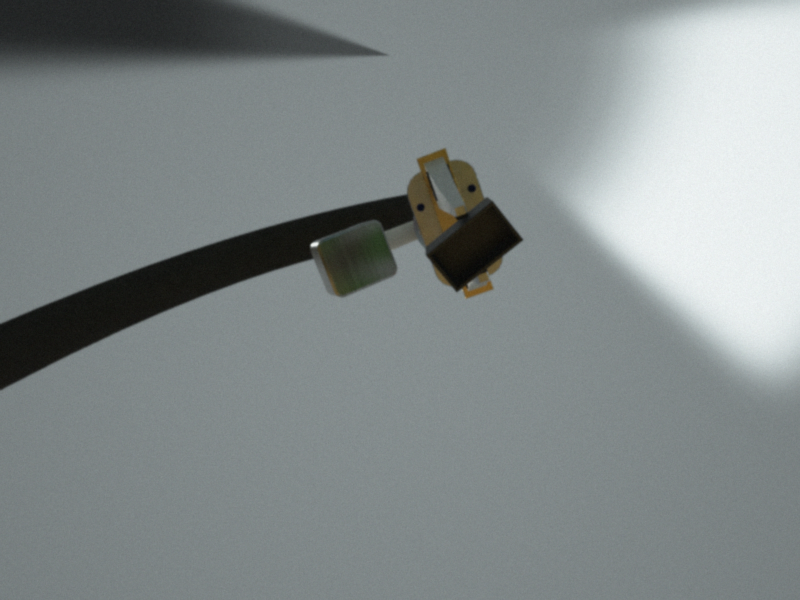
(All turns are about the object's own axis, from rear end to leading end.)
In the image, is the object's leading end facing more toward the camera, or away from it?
toward
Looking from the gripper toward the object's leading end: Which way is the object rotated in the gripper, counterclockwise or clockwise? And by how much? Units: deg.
clockwise, 20°
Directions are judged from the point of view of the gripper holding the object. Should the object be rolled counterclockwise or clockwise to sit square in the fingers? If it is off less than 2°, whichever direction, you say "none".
counterclockwise
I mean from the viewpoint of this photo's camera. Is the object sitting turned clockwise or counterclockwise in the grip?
counterclockwise
